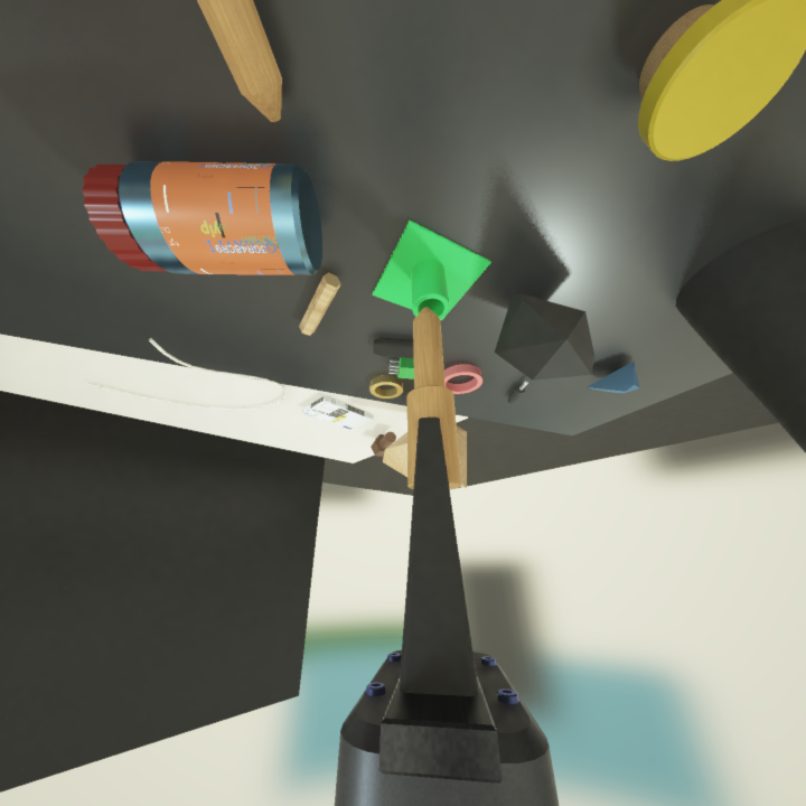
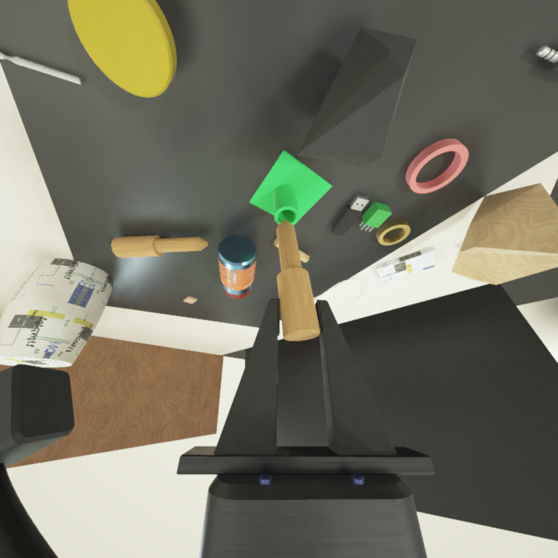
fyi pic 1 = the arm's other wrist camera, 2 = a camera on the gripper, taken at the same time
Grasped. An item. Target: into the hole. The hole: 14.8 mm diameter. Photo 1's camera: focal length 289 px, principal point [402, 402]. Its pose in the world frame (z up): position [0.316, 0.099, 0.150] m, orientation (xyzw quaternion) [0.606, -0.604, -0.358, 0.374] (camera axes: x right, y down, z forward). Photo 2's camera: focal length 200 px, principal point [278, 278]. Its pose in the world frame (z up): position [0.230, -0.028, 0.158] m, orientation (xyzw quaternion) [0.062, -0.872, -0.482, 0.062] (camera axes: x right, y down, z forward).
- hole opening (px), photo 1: [431, 309]
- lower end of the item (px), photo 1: [426, 309]
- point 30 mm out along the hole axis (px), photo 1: [434, 352]
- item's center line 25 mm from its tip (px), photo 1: [427, 348]
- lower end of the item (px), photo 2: [284, 221]
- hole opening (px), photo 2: [286, 217]
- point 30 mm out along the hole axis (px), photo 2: [289, 245]
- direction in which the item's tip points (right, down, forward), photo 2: [-0.10, -0.86, 0.51]
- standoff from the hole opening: 2.3 mm
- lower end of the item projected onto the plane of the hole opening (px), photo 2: [284, 219]
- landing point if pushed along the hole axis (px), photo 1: [425, 306]
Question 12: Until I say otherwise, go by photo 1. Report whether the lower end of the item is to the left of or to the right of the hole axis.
left
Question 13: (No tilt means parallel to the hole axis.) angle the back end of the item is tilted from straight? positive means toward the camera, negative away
-3°
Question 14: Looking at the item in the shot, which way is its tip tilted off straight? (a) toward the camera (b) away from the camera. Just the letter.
a
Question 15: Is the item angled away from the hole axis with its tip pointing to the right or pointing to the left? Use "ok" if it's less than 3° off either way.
ok
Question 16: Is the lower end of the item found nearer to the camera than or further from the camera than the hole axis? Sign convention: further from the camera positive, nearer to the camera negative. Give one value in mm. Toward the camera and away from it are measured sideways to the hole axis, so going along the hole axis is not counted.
-2.1
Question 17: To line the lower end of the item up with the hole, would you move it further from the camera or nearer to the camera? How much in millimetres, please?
2.1 mm further
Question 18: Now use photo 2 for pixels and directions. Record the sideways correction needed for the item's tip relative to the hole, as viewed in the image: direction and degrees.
Right, 3°
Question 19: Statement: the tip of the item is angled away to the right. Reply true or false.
false
